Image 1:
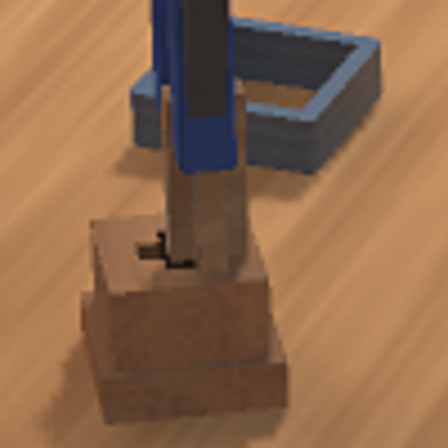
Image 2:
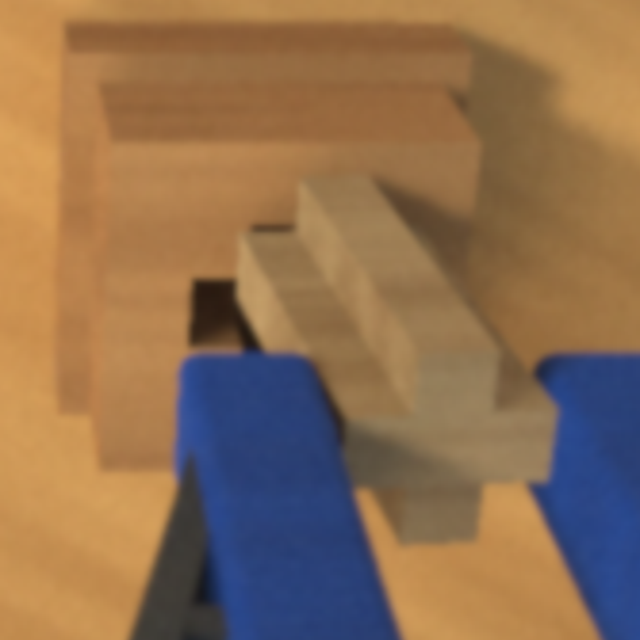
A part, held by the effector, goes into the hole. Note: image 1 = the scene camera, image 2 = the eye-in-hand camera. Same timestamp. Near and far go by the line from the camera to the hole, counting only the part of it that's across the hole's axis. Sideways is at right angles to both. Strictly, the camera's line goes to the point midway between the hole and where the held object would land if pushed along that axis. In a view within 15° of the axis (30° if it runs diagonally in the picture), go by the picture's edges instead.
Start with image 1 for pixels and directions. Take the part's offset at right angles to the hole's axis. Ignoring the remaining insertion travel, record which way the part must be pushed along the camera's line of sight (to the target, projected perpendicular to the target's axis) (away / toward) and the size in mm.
Away, 2.0 mm
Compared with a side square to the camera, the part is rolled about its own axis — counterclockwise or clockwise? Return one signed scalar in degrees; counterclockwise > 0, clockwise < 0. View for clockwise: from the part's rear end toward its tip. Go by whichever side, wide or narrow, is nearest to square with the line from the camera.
8
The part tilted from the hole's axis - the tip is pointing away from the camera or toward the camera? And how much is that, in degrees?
5° away
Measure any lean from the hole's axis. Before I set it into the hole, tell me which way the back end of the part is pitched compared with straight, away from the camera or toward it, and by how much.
Toward the camera by 5°
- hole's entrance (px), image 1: [178, 249]
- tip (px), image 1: [207, 250]
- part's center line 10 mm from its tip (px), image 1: [205, 192]
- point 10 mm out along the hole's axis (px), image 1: [176, 188]
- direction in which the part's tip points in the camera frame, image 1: [-0.04, 0.81, 0.58]
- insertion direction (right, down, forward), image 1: [-0.02, 0.86, 0.52]
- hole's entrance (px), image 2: [283, 313]
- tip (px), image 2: [327, 261]
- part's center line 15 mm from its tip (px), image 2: [388, 356]
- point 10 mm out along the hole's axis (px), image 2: [306, 377]
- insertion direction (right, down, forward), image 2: [-0.02, -0.46, 0.89]
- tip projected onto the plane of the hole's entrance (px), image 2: [325, 257]
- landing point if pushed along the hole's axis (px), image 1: [207, 254]
